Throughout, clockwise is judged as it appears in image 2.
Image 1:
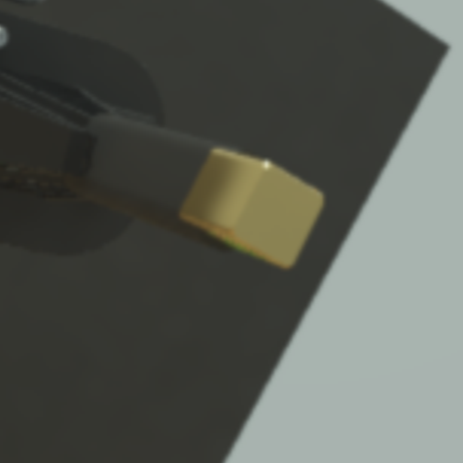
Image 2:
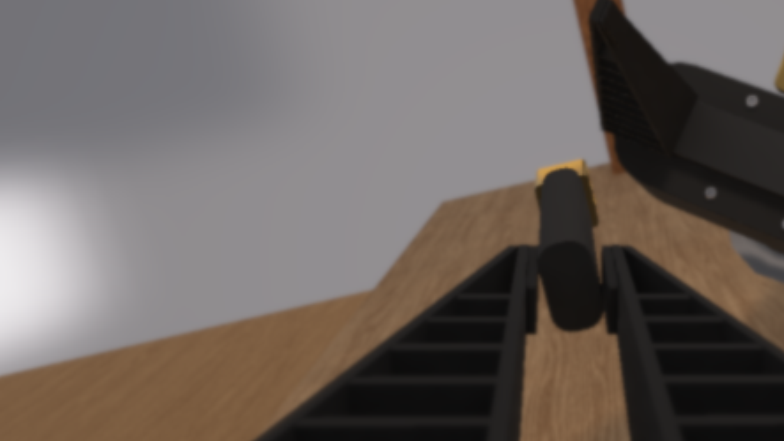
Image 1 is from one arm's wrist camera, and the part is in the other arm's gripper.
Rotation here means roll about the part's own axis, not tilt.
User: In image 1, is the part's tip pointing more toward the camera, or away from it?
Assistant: Toward
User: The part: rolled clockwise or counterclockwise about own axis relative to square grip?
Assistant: Counterclockwise
